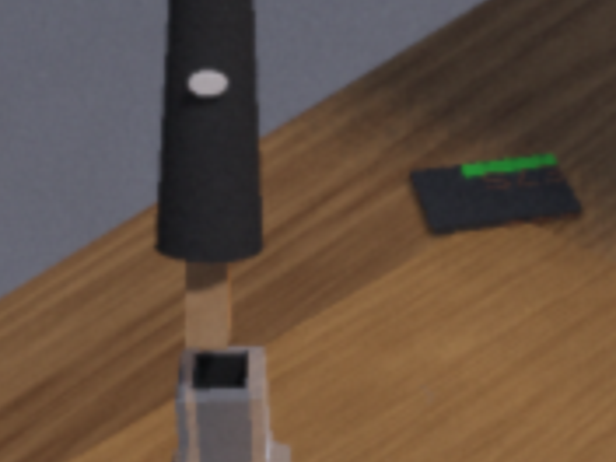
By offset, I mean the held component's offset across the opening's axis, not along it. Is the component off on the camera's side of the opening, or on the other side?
the camera's side
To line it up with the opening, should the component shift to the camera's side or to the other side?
the other side
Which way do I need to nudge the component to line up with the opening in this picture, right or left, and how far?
Right, 0.8 mm
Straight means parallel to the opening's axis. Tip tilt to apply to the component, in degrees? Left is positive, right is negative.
-5°
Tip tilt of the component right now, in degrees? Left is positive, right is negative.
+5°
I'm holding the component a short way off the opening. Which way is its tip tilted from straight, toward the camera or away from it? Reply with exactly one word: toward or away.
toward
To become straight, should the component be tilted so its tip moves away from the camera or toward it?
It should be tilted so its tip moves away from the camera.
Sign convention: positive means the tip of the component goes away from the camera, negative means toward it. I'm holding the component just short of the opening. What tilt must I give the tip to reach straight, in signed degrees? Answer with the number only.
10
